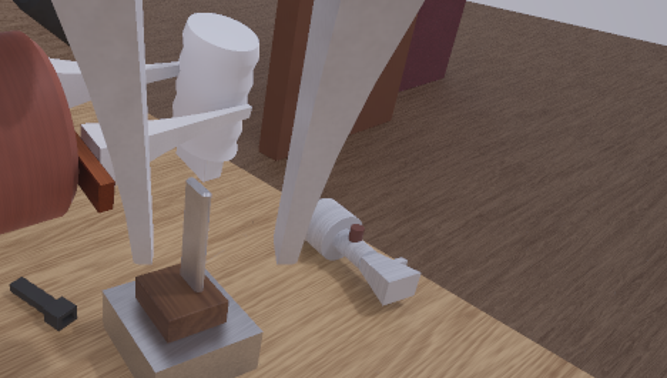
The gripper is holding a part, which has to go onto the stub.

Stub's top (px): (198, 185)
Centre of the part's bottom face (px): (197, 165)
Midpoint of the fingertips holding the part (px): (222, 87)
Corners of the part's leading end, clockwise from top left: (175, 153), (192, 148), (220, 177), (202, 182)
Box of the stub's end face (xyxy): [189, 177, 208, 193]
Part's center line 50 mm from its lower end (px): (214, 72)
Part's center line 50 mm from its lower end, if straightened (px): (204, 64)
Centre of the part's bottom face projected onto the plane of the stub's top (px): (195, 191)
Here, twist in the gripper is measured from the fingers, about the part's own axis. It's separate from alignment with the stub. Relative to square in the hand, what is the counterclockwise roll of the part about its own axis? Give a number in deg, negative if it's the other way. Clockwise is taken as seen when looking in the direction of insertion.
0
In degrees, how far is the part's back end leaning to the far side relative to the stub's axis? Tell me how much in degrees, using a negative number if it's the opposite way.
-9
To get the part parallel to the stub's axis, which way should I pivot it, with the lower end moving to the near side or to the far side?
Near side
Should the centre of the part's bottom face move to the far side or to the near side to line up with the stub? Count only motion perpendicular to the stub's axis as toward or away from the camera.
Far side
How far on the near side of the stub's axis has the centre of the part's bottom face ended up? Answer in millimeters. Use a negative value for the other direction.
+7
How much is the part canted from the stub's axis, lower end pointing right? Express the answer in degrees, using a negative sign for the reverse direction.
-5
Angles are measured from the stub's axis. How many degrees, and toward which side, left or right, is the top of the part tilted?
5 degrees, right
